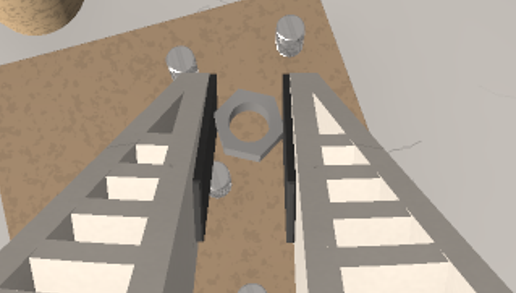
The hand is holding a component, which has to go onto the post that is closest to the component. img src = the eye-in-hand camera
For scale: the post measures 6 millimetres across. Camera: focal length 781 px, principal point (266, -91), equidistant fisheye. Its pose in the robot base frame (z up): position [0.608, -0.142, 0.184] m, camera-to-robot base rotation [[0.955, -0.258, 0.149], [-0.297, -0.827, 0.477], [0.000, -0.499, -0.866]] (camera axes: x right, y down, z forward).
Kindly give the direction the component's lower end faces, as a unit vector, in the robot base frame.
[-0.03, 0.01, -1.00]
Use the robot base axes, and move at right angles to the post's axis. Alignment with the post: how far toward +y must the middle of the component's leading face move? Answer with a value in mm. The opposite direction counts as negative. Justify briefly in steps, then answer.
Move to the right ≈ -7.2 mm, along [0.95, -0.30, 0.00]
Move toward the bottom of the picture ≈ 2.2 mm, along [-0.30, -0.95, 0.00]
y: -7.2 × -0.3 + 2.2 × -0.95 = 0.1 mm
Final answer: 0.1
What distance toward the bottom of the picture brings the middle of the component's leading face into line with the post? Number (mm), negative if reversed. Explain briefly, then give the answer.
Lower end at (249, 129), post at (214, 175)
Gap along the axis ≈ 27.9 mm
Pushed straight on, it lands at (252, 164)
Its miss has a component of 11.3 px toward the top of the picture
Scale that way ≈ 5.07 px/mm
Offset = 11.3 / 5.07 = 2.2 mm
Final answer: 2.2
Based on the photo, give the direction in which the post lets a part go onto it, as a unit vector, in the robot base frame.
[0.00, 0.00, -1.00]
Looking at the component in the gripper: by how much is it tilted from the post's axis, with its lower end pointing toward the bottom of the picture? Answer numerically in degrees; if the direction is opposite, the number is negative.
0
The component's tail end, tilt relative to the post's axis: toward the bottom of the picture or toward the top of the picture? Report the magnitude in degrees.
0 deg
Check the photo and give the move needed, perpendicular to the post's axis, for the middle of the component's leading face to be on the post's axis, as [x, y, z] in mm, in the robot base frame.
[-7.5, 0.0, 0.0]
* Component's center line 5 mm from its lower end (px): (249, 122)
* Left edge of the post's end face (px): (199, 174)
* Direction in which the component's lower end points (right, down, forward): [-0.03, 0.50, 0.87]
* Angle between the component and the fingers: 43 deg
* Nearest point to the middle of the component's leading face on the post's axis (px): (202, 143)
